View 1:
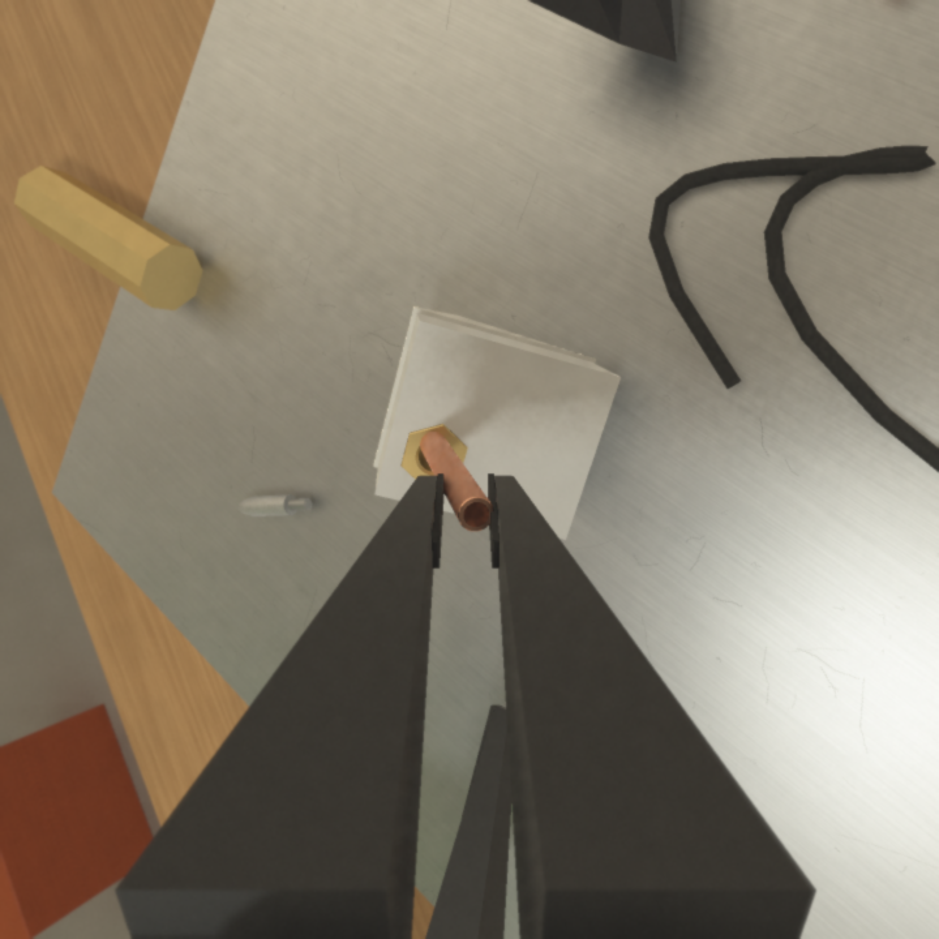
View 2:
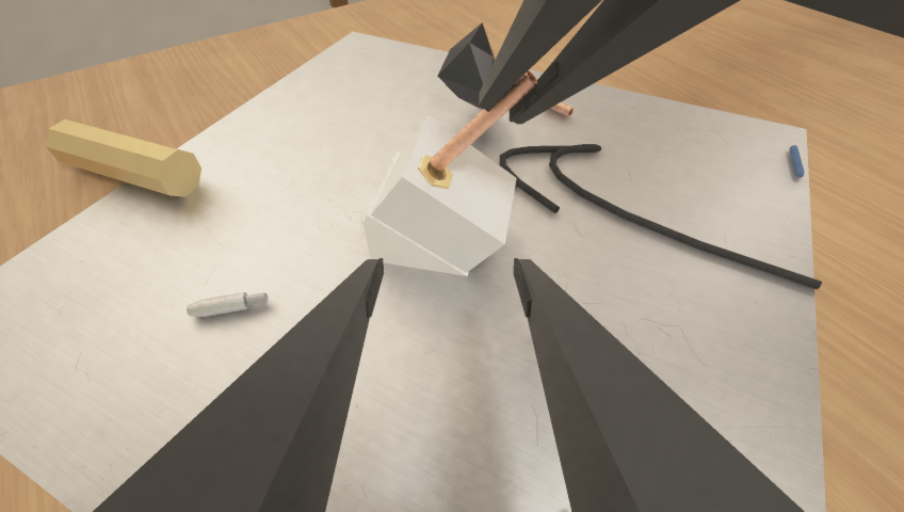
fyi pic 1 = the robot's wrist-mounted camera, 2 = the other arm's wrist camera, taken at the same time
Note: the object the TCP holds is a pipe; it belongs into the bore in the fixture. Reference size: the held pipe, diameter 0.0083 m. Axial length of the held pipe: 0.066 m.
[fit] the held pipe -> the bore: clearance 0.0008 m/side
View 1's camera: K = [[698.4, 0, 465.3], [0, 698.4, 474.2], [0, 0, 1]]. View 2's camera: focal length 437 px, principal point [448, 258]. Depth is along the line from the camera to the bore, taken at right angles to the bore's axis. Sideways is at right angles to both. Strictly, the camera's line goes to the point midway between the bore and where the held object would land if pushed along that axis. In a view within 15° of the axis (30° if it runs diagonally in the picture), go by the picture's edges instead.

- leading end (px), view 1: [433, 444]
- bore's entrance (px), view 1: [434, 457]
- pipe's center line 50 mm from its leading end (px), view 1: [463, 493]
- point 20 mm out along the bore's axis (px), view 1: [437, 475]
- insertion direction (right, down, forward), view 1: [-0.09, -0.29, 0.95]
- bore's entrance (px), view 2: [436, 170]
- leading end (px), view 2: [436, 163]
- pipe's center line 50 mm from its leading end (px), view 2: [505, 101]
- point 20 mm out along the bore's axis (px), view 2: [458, 146]
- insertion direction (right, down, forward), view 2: [-0.55, 0.45, 0.71]
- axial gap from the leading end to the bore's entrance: 0.6 mm
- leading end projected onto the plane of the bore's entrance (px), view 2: [436, 164]
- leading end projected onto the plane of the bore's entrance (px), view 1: [433, 444]
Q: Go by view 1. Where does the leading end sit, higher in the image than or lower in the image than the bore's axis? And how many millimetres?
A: higher, 4.3 mm
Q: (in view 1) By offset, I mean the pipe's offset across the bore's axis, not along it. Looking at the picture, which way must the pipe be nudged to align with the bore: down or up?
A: Down
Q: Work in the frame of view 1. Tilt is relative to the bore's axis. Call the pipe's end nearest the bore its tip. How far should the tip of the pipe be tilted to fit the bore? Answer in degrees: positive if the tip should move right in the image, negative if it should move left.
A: +6°
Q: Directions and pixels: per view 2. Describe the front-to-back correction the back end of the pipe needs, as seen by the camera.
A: Leaning toward the camera
